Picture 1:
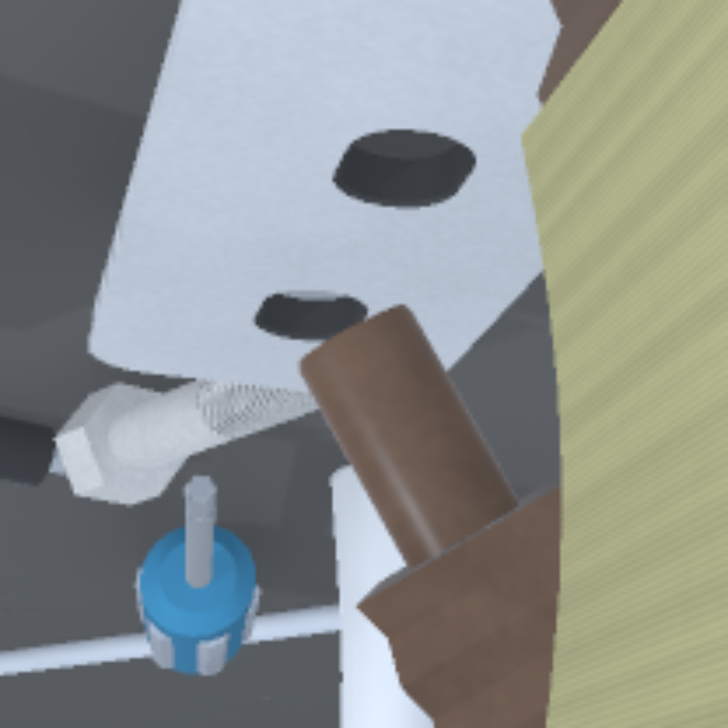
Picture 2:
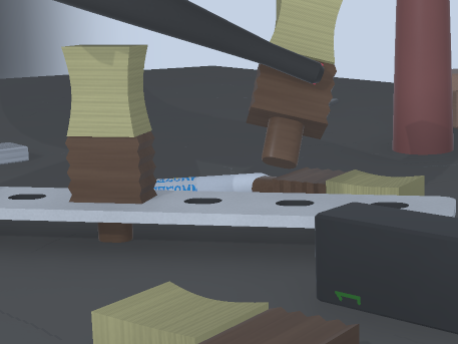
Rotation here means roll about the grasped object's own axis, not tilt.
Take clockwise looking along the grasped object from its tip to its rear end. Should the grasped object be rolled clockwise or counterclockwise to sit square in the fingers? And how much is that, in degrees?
7 degrees clockwise
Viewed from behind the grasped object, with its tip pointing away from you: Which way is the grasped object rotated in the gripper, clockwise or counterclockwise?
Clockwise
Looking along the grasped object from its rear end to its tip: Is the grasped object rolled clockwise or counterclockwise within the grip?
Clockwise
